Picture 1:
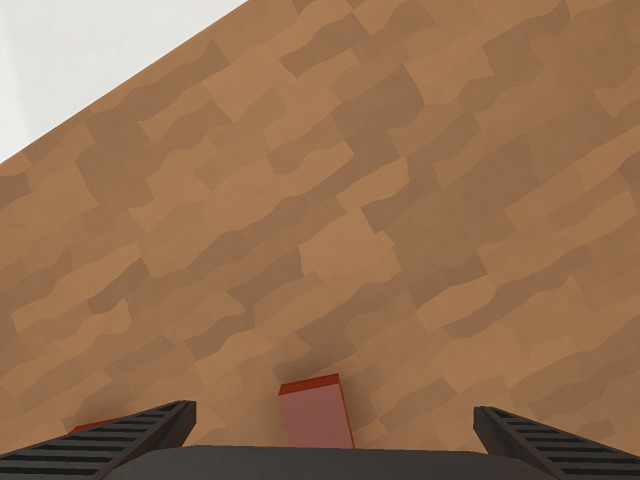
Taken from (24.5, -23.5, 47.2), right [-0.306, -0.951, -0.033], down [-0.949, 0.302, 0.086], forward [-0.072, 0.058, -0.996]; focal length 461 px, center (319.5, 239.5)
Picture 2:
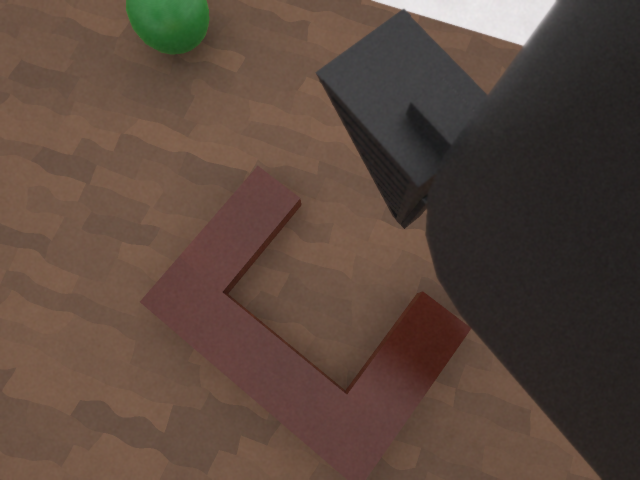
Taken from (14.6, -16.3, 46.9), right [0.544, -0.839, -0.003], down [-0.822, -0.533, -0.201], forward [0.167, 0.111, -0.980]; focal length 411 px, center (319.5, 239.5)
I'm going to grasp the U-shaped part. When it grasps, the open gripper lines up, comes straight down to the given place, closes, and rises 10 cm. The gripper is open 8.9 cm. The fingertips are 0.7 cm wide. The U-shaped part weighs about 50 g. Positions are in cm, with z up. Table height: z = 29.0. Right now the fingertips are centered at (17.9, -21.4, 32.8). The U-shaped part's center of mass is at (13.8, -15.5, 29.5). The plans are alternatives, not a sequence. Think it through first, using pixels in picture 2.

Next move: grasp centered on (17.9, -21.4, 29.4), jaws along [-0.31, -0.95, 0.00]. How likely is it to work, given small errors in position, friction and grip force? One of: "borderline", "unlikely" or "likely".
Open fingertips: (394, 241) and (540, 411)
Their height above the table: 0.4 cm
Way in: clear.
The fingers overlap it by 0.6 cm from their tips.
They meet a corner or a slope.
That's too steep for friction to hold.
Answer: unlikely

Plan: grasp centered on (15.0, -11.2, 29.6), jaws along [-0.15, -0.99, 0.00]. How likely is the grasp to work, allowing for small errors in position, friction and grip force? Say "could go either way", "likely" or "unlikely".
Open fingertips: (154, 184) and (303, 319)
Their height above the table: 0.6 cm
Way in: clear.
The fingers overlap it by 0.5 cm from their tips.
Width at the pads: 2.3 cm
Once gripped, the pads press on it head-on.
Weight: about 50 g
Center of mass: (293, 330), 4.5 cm horizontally from the middle of where it's gripped
The pads can hold that.
Answer: likely
